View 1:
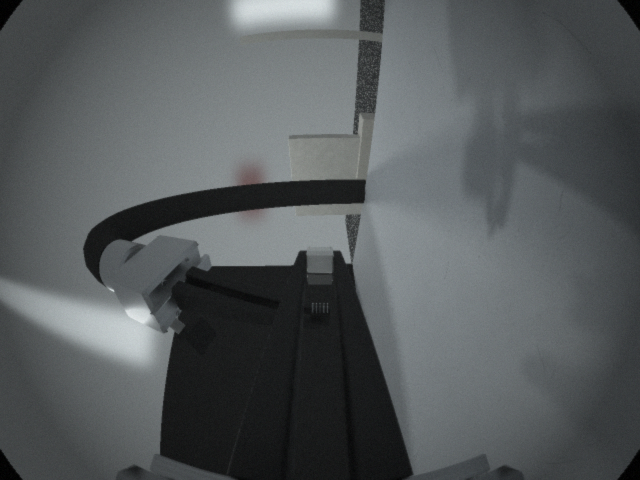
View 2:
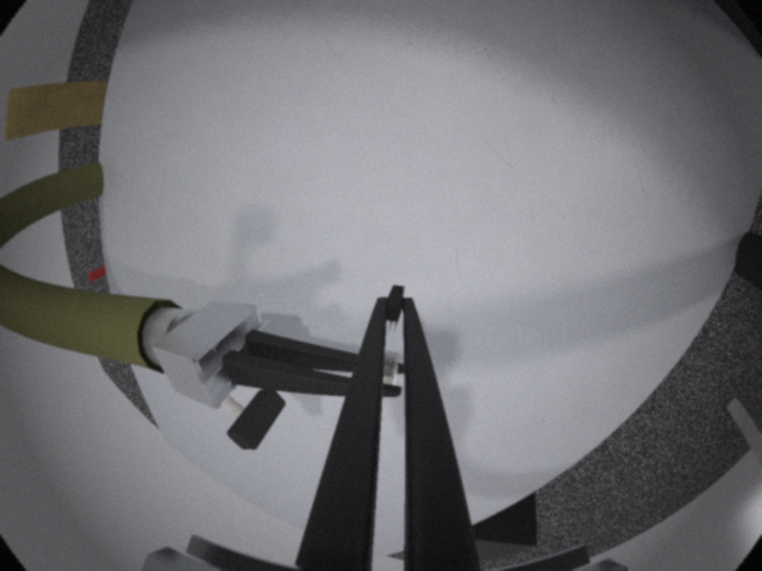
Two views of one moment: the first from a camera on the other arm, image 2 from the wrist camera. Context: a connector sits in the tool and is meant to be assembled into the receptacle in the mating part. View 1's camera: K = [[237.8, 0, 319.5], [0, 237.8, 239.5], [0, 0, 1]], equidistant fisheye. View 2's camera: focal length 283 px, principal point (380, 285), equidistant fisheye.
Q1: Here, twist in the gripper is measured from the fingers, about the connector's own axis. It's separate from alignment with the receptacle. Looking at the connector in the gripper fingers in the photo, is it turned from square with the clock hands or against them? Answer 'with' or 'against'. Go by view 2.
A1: with
